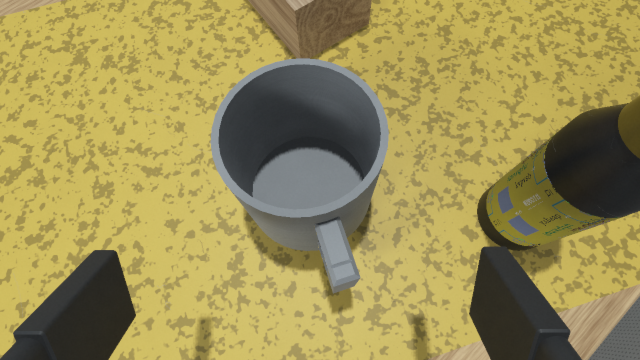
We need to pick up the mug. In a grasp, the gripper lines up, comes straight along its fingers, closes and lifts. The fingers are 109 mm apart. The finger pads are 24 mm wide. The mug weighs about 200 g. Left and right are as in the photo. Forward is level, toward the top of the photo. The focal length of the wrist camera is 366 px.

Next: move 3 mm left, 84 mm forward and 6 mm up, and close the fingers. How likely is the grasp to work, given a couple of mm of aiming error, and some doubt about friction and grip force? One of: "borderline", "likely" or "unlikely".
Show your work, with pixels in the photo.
Open fingertips: (151, 56) and (439, 49)
Their height above the table: 113 mm
Way in: clear.
Between the pads: nothing. They close 35 mm short of it.
Answer: unlikely
